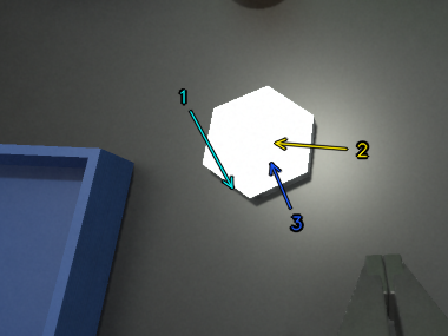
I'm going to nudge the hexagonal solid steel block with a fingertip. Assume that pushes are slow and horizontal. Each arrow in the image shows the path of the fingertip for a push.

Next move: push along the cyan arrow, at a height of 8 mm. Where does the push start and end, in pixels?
From [190, 111] to [232, 187]

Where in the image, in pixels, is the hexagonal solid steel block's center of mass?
[261, 142]

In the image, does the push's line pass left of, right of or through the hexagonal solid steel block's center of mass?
Left of it

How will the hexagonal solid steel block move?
It slides, and turns counterclockwise by about 30° (seen from above).
